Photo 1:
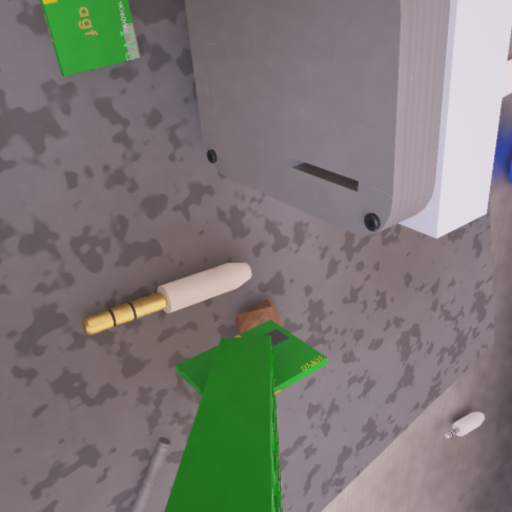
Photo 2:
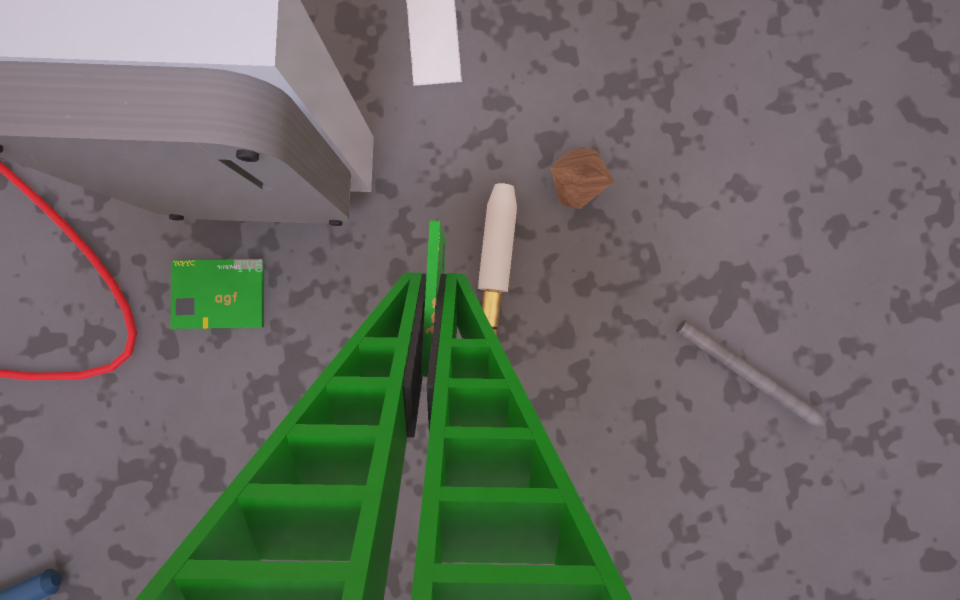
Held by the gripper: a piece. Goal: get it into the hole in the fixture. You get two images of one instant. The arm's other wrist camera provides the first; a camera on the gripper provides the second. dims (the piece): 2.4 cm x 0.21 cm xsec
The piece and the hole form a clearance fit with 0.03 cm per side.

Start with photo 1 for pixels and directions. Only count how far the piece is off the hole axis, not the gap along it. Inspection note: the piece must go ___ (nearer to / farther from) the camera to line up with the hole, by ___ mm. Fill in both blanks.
Nearer to, 25 mm
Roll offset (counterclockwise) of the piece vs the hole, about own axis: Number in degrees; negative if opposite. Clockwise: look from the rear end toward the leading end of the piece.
0
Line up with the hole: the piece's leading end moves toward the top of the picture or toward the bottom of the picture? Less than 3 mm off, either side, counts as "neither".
up
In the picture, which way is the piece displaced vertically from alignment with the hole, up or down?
Down
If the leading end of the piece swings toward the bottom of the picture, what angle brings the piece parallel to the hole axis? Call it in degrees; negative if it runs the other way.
-1
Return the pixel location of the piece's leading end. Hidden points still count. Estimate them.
x=298, y=340
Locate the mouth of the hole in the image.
x=322, y=173
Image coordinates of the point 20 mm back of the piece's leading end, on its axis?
x=239, y=371
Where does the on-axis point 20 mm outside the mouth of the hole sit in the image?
x=258, y=197
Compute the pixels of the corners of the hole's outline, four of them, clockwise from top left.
x=290, y=157, x=358, y=181, x=358, y=192, x=291, y=167
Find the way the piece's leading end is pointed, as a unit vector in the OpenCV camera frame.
[0.79, -0.35, 0.51]
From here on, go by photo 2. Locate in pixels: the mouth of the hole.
x=247, y=176
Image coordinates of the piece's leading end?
x=438, y=231
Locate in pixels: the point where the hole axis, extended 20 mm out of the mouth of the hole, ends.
x=242, y=262
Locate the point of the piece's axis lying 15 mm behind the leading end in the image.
x=435, y=297
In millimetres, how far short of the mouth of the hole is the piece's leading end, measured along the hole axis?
12 mm
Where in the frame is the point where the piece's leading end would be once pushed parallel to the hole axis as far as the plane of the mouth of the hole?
x=440, y=181
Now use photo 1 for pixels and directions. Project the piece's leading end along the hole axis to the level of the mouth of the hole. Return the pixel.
x=329, y=323
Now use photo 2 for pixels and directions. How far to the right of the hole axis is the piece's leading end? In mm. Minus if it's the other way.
43
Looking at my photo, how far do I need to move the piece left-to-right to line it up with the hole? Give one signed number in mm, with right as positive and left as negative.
-43 mm
